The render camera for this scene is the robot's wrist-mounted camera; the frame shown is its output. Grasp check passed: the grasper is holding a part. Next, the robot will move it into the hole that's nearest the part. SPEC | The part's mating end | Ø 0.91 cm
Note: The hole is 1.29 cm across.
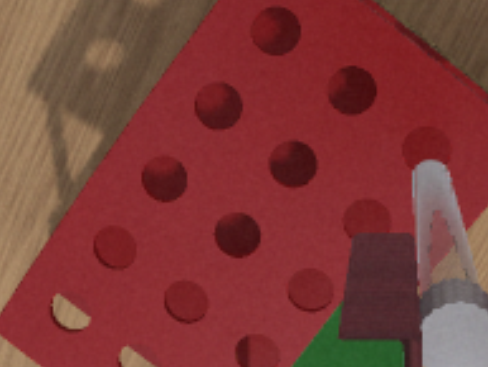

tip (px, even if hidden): (430, 178)
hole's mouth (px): (426, 150)
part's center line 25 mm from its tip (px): (435, 204)
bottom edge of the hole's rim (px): (426, 174)
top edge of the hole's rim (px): (426, 126)
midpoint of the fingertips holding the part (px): (453, 294)
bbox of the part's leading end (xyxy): [413, 160, 448, 195]
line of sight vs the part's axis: 13°
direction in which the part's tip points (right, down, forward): [0.00, -0.26, 0.97]
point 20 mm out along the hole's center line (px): (429, 166)
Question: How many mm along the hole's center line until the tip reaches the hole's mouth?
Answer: Hard to tell from nearly end-on: probably 15 to 40 mm. A side view would help.
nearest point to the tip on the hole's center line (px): (430, 173)
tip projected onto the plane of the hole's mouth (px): (426, 154)
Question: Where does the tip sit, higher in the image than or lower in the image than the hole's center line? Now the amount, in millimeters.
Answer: 1.2 mm lower
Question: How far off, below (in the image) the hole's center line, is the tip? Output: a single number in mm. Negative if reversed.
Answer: +1.2
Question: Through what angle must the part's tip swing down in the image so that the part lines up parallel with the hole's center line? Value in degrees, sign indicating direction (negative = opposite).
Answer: -1
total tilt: 1°
